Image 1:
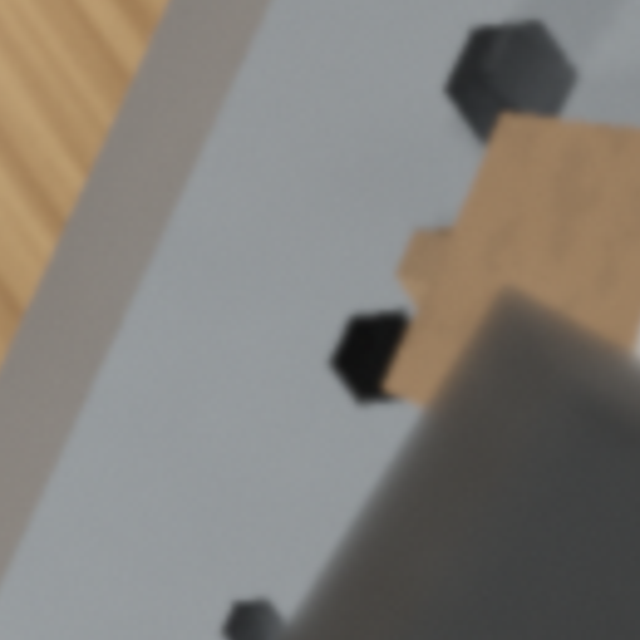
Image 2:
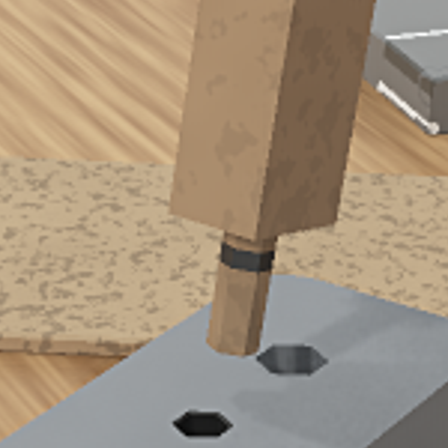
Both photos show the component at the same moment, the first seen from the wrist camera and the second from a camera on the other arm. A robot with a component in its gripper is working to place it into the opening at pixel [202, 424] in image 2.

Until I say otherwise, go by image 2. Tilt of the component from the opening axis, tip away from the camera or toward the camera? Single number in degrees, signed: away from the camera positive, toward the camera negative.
-11

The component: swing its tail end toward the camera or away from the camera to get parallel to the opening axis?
Toward

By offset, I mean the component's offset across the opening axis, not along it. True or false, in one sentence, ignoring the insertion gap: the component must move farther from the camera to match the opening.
False, it must not move farther from the camera.

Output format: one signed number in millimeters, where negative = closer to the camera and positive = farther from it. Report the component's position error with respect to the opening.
7.4

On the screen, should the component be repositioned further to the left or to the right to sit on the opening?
It should be repositioned further to the left.

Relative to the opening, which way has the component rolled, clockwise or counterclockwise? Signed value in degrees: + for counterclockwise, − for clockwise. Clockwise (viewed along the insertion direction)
-3

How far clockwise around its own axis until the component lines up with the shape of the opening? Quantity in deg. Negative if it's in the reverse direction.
-3
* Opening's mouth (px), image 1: (381, 357)
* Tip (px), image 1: (439, 270)
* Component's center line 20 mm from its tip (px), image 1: (560, 300)
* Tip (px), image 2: (231, 349)
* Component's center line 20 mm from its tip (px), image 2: (259, 182)
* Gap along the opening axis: 6.2 mm
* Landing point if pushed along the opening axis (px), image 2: (230, 395)
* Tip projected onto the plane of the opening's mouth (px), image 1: (416, 243)

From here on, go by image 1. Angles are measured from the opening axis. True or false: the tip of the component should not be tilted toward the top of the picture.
False

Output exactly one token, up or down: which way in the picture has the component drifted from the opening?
up
